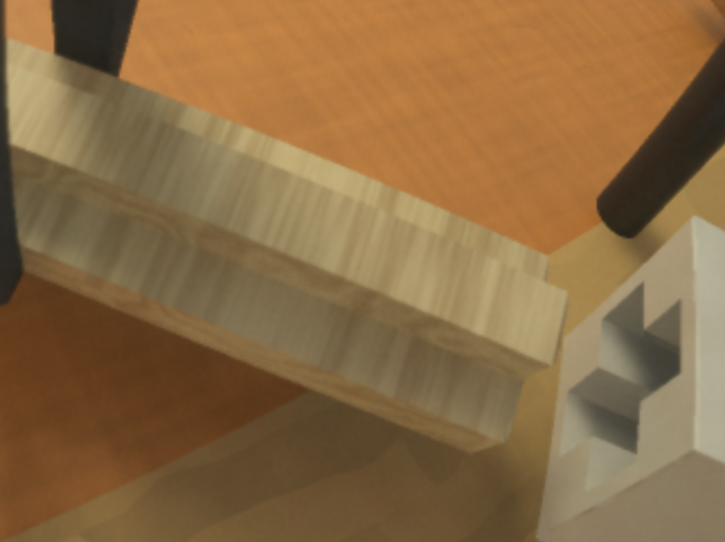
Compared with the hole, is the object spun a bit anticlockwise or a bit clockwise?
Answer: clockwise

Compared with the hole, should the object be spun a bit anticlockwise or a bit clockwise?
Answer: anticlockwise

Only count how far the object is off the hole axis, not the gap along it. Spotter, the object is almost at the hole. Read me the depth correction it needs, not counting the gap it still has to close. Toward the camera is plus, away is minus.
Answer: +6.2 mm

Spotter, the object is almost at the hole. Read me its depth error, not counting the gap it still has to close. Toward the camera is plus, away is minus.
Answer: -6.2 mm

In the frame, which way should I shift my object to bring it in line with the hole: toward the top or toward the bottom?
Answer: top
